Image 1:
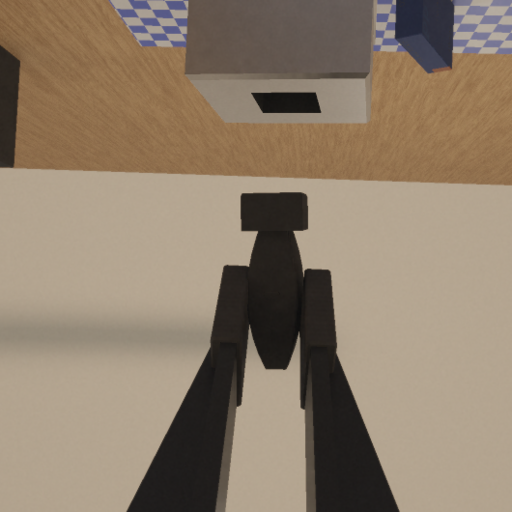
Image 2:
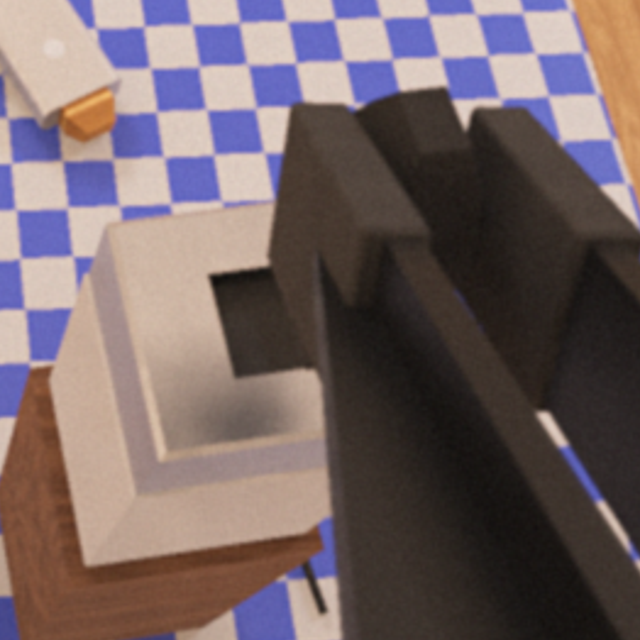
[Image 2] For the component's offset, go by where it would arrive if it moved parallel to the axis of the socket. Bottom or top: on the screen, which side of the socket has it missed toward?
bottom

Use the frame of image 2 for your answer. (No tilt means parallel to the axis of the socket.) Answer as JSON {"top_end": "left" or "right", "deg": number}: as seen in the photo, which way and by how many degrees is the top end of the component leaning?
{"top_end": "left", "deg": 3}

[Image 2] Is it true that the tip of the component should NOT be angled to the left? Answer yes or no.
no

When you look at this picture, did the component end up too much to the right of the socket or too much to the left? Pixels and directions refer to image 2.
right

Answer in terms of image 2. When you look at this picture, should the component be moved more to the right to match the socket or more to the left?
left

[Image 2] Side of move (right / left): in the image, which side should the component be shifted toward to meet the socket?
Left

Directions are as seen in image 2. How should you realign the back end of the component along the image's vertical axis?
Tilt it down

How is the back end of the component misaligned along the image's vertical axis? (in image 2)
Tilted up

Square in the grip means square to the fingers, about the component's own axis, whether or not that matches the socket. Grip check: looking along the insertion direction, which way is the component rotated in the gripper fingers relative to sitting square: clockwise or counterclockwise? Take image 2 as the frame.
Counterclockwise

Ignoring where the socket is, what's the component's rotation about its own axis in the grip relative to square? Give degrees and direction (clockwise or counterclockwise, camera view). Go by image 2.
8° counterclockwise
